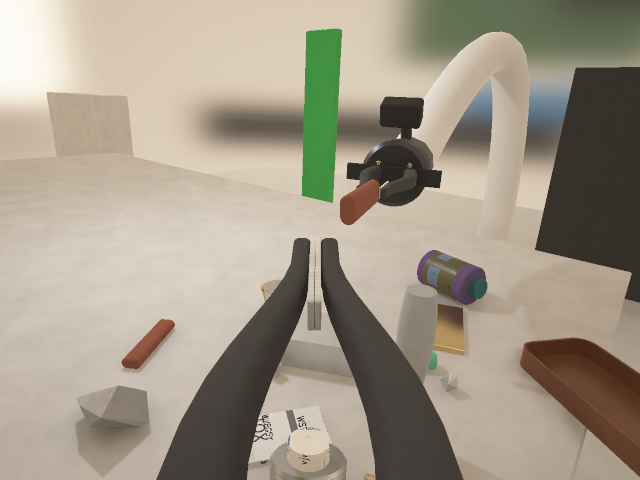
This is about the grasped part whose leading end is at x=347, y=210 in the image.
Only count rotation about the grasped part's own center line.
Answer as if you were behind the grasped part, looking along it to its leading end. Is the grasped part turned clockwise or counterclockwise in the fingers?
Clockwise
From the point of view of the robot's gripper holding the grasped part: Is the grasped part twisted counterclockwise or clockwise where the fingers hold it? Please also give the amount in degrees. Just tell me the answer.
5° clockwise
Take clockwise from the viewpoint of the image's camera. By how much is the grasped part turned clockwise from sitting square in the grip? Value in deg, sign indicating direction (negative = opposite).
-5
